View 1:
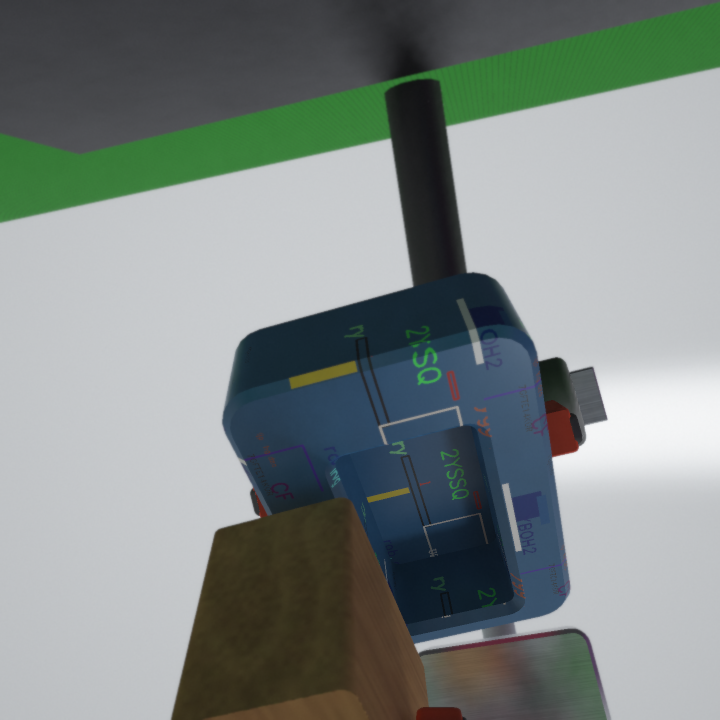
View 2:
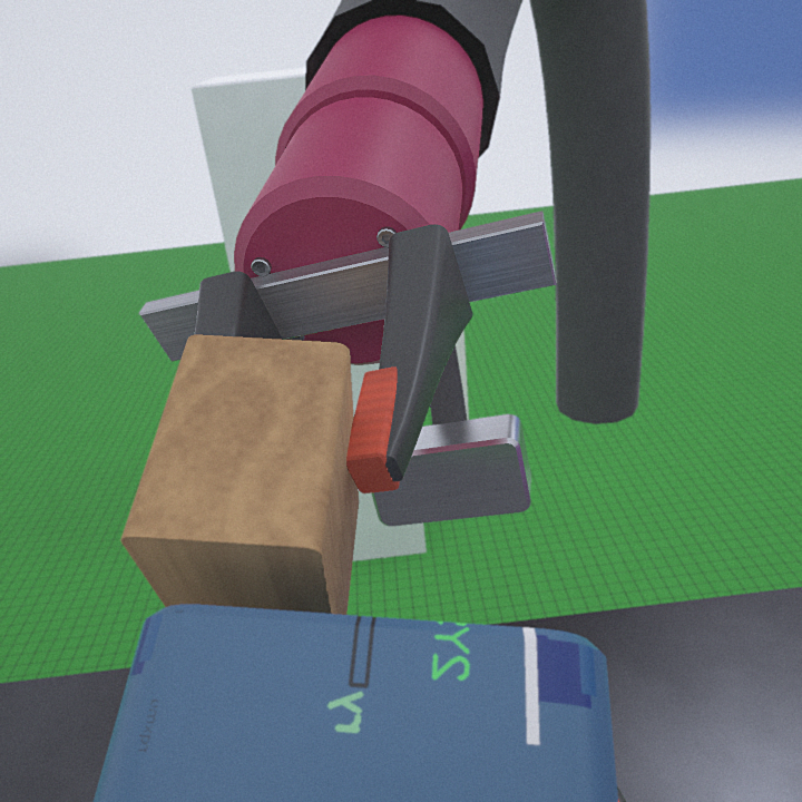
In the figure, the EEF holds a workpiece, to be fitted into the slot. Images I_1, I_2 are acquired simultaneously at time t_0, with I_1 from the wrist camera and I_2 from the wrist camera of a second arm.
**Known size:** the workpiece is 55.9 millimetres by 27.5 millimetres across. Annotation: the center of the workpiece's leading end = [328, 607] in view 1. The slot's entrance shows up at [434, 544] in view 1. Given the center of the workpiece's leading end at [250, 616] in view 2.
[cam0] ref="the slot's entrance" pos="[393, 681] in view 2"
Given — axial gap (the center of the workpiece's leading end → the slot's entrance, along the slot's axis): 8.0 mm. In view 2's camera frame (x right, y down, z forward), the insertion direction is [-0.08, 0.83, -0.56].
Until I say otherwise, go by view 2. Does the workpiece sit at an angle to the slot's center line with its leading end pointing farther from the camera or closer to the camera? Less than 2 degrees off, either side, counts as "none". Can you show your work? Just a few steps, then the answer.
Leading end at [250, 616]
30 mm back along its center line: [280, 463]
If it were straight, that would be at [281, 458]
The difference has a component of 4.5 px farther from the camera
At about 2.49 px/mm, that's 4.5 / 2.49 = 1.8 mm
Its rear end leans asin(1.8 / 30) = 3° that way, so its leading end points closer to the camera
Final answer: closer
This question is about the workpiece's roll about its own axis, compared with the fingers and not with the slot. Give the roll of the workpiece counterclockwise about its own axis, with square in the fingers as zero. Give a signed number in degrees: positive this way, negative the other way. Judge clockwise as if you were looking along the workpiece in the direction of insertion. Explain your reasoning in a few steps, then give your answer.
Across its leading end, its midline runs from [168, 611] to [332, 622]
Square in the fingers, that would run from [179, 621] to [326, 611]
So it's rolled about 20° counterclockwise
Final answer: 20
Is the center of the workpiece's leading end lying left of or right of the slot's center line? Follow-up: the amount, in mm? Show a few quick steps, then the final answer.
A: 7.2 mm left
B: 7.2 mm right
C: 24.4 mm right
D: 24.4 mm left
Leading end at [250, 616], slot at [393, 681]
Gap along the axis ≈ 8.0 mm
Pushed straight in, it lands at [240, 666]
Its miss has a component of 153.5 px left
Scale that way ≈ 6.3 px/mm
Offset = 153.5 / 6.3 = 24.4 mm
Final answer: D
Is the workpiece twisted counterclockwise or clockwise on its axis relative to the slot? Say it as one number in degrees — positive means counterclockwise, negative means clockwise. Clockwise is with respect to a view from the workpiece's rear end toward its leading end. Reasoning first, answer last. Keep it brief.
Across its leading end, its midline runs from [168, 611] to [332, 622]
Matched to the slot, that would run from [168, 612] to [332, 621]
So it's rolled about 2° counterclockwise
Final answer: 2
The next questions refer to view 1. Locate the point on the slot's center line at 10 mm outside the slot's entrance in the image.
[442, 584]
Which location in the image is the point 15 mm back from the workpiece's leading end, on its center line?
[326, 675]
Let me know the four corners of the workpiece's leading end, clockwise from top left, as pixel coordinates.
[210, 530], [349, 494], [426, 671], [311, 696]
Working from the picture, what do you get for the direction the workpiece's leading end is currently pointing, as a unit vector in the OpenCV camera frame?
[-0.03, -0.50, 0.86]
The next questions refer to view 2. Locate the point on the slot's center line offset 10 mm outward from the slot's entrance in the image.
[398, 618]
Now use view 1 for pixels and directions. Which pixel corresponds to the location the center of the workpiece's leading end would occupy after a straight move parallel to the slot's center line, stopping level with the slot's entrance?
[327, 575]
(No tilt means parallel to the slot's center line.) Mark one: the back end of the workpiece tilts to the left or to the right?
left
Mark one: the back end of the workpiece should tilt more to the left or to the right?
right
